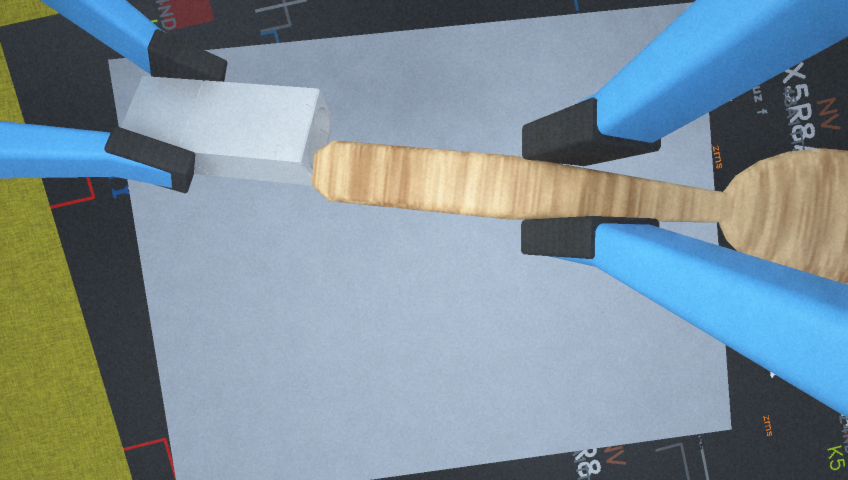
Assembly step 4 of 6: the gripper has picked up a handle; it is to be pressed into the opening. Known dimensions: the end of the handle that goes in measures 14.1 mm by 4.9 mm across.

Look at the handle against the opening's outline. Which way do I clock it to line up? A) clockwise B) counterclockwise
A
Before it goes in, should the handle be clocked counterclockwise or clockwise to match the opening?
clockwise
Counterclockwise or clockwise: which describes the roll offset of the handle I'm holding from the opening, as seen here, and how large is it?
Counterclockwise, 18°.
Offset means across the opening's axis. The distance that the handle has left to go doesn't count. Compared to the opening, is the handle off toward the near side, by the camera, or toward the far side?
Toward the near side, 26.8 mm.
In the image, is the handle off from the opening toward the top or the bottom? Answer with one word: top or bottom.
bottom
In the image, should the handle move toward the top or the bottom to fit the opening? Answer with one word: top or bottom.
top
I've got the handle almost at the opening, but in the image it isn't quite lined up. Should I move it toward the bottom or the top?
top
